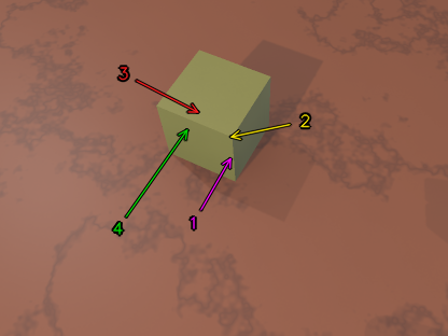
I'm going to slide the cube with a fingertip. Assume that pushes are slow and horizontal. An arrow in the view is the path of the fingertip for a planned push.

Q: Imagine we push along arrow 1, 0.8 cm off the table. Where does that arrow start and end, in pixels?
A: From (200, 209) to (230, 158)

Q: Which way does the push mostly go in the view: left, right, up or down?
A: up

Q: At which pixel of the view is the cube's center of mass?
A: (217, 116)

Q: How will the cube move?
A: It slides, and turns counterclockwise by about 30° (seen from above).
